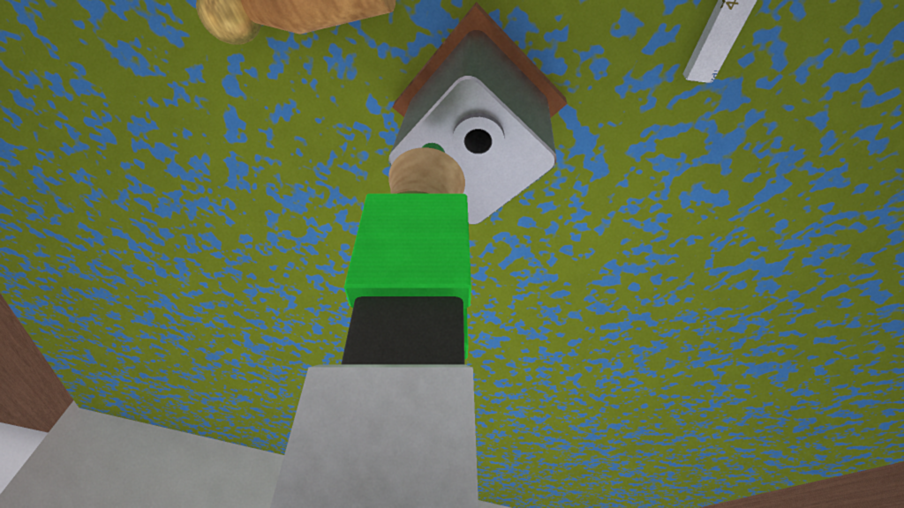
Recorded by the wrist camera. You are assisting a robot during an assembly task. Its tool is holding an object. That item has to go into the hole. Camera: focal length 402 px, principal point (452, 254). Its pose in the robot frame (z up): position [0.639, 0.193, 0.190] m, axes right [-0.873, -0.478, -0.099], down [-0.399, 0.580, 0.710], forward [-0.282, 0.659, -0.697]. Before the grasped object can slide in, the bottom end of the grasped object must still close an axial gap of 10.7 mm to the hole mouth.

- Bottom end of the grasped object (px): (432, 153)
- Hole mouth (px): (478, 141)
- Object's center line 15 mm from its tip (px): (427, 177)
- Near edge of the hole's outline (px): (480, 129)
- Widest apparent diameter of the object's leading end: 25 px
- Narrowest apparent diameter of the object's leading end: 22 px
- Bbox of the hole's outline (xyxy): [465, 129, 491, 153]
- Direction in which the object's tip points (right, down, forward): [0.07, -0.68, 0.73]
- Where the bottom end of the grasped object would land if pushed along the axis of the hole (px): (436, 138)
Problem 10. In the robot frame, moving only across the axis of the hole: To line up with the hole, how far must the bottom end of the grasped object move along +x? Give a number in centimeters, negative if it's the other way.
-1.36
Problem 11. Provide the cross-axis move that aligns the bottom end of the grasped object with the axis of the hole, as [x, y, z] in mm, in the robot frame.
[-13.6, -6.9, 0.0]
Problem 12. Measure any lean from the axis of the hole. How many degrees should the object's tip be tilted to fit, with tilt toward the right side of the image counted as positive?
2°
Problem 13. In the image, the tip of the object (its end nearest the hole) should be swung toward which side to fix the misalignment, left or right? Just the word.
right
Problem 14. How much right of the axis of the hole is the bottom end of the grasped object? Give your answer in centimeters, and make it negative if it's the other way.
-1.52
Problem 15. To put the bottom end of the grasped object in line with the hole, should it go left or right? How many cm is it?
1.52 cm right
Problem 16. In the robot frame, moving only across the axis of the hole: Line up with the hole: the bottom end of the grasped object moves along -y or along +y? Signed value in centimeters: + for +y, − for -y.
-0.69
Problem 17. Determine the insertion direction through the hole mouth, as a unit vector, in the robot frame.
[0.00, 0.00, -1.00]
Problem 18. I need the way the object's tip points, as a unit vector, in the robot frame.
[0.01, 0.05, -1.00]
